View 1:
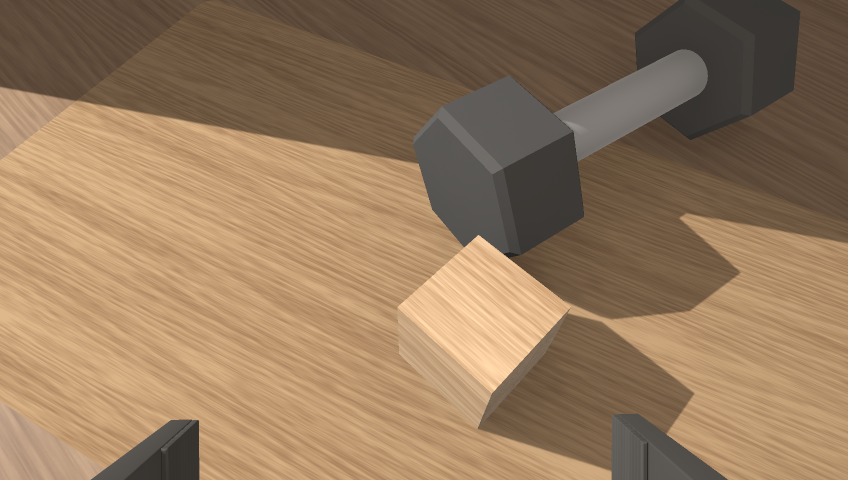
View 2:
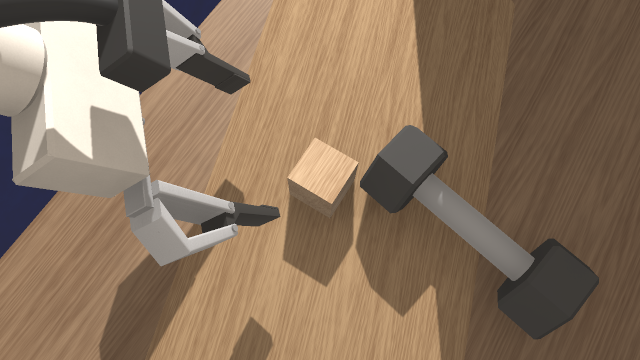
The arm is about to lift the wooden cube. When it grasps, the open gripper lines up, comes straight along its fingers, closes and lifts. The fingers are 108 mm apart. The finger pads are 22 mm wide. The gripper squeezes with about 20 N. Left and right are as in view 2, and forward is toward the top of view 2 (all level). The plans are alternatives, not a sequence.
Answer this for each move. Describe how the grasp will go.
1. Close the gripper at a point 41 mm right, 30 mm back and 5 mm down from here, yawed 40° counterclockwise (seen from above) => The fingers miss it, and close on air.
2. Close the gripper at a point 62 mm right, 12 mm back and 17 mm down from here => It's held firmly, and lifts cleanly.
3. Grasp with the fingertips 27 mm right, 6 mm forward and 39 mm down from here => It slips out as the fingers close.
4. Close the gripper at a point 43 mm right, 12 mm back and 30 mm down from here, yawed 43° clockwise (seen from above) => It's held firmly, and lifts cleanly.
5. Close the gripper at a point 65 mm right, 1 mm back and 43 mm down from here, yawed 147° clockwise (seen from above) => A finger hits the dumbbell on the way in.
